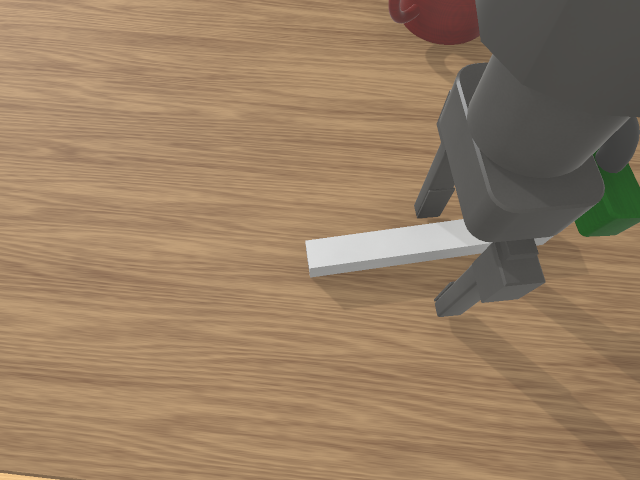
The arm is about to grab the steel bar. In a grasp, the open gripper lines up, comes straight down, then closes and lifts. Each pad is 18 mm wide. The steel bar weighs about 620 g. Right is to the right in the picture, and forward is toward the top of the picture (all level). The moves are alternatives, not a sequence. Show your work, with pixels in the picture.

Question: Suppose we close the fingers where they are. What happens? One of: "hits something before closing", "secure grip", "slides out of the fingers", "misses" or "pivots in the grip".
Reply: Open fingertips: [428, 217] and [445, 298]
Their height above the table: 9 mm
Way in: clear.
The fingers overlap it by 12 mm from their tips.
Width at the pads: 21 mm
Once gripped, the pads press on it head-on.
Weight: about 620 g
Center of mass: [427, 242], 5 mm horizontally from the middle of where it's gripped
The pads can hold that.
Answer: secure grip

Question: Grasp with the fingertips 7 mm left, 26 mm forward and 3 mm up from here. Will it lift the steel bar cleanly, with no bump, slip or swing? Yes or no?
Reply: Open fingertips: [417, 185] and [434, 261]
Their height above the table: 12 mm
Way in: clear.
The fingers overlap it by 9 mm from their tips.
Width at the pads: 21 mm
Once gripped, the pads press on it head-on.
Weight: about 620 g
Center of mass: [427, 242], 1 mm horizontally from the middle of where it's gripped
The pads can hold that.
Answer: Yes

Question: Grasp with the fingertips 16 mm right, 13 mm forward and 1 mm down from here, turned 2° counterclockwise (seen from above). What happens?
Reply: Open fingertips: [445, 203] and [466, 280]
Their height above the table: 7 mm
Way in: clear.
The fingers overlap it by 14 mm from their tips.
Width at the pads: 20 mm
Once gripped, the pads press on it head-on.
Weight: about 620 g
Center of mass: [427, 242], 22 mm horizontally from the middle of where it's gripped
The pads can hold that.
Answer: It's held firmly, and lifts cleanly.

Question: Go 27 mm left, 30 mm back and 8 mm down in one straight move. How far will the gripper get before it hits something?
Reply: Path of the gripper's tip: [436, 256] to [401, 298]
Height above the table: 9 mm to 0 mm
After 16 mm, a finger hits the steel bar at [430, 223].
Answer: About 16 mm

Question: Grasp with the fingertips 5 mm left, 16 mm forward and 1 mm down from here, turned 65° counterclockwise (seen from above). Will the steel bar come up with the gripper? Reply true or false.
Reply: Open fingertips: [387, 224] and [469, 250]
Their height above the table: 8 mm
Way in: a finger hits the steel bar at [475, 245].
Answer: false

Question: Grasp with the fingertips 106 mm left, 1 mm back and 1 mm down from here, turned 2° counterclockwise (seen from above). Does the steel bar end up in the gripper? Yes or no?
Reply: Open fingertips: [287, 220] and [296, 300]
Their height above the table: 7 mm
Way in: clear.
Between the pads: nothing. They close 2 mm to the side of it.
Answer: No

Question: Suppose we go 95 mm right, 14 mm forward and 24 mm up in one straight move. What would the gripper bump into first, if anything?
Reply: Path of the gripper's tip: [436, 256] to [579, 225]
Height above the table: 9 mm to 32 mm
Nothing is in the way.
Answer: Nothing

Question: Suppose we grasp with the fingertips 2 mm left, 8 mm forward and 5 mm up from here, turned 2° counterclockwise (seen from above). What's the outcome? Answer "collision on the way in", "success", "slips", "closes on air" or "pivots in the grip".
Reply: Open fingertips: [424, 205] and [445, 284]
Their height above the table: 14 mm
Way in: clear.
The fingers overlap it by 7 mm from their tips.
Width at the pads: 21 mm
Once gripped, the pads press on it head-on.
Weight: about 620 g
Center of mass: [427, 242], 4 mm horizontally from the middle of where it's gripped
The pads can hold that.
Answer: success
